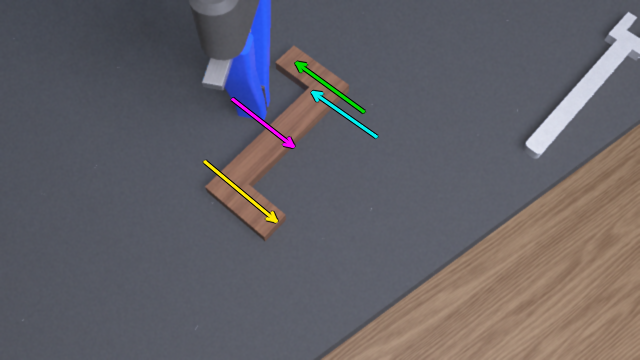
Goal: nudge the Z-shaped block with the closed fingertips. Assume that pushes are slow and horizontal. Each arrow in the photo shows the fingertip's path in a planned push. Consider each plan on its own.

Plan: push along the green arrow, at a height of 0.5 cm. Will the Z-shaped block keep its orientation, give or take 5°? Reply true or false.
false

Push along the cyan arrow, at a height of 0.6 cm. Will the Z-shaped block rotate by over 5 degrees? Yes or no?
Yes

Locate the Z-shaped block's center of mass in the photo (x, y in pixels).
(280, 136)
